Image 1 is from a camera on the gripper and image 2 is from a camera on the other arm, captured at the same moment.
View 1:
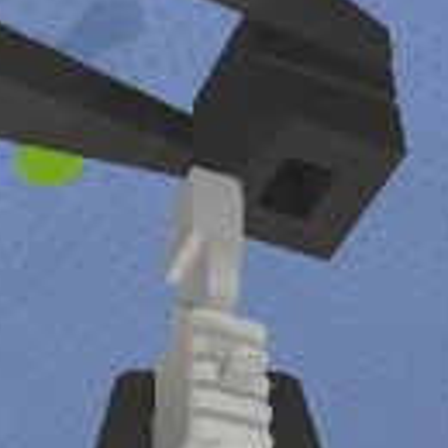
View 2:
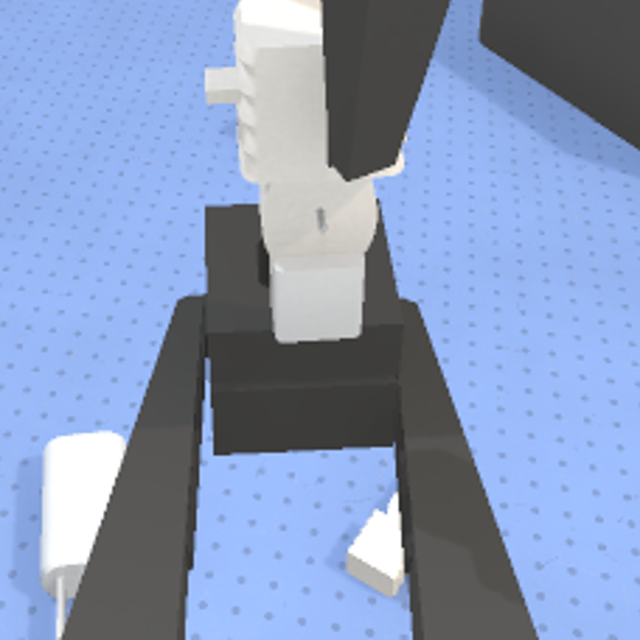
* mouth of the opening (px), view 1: (297, 188)
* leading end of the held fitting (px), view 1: (203, 196)
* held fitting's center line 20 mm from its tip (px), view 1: (205, 330)
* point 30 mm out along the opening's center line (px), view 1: (314, 391)
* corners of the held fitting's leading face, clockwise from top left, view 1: (192, 166), (241, 180), (214, 225), (167, 211)
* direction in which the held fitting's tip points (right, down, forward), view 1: [0.04, -0.62, 0.79]
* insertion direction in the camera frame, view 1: [0.04, -0.62, 0.79]
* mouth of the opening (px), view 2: (298, 261)
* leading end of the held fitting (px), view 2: (314, 315)
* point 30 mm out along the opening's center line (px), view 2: (300, 54)
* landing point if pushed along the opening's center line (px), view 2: (313, 349)
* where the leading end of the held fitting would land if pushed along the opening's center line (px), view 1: (203, 163)

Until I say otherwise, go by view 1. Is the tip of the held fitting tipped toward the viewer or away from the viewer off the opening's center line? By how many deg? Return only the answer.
0 degrees

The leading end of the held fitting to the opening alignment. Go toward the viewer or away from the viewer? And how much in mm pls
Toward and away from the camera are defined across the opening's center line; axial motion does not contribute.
away, 5.0 mm

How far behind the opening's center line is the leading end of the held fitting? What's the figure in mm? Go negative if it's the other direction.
-5.0

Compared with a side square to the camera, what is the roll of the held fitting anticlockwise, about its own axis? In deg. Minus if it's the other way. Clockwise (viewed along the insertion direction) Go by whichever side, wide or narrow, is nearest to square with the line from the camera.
-22

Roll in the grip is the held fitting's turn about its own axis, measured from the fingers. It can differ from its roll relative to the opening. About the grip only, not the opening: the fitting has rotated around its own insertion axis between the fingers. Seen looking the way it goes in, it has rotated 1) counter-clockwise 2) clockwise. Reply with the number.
2
